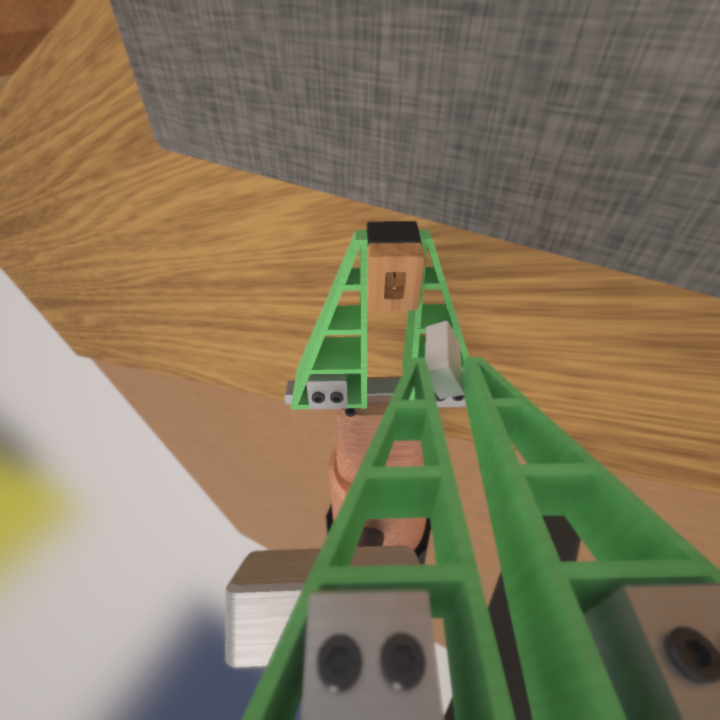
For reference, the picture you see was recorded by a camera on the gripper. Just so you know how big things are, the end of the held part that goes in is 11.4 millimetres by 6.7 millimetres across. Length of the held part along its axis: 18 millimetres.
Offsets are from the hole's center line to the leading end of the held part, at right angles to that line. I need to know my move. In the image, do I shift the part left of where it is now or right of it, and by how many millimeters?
Left of it, 12.4 mm

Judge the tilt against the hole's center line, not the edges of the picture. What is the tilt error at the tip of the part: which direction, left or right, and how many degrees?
Right, 8.5°

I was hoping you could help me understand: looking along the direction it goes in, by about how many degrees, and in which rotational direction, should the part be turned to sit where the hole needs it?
29.5° clockwise

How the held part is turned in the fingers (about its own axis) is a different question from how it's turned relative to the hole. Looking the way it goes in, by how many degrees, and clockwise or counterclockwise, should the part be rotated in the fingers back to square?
It should be rotated 29.6° clockwise back to square.
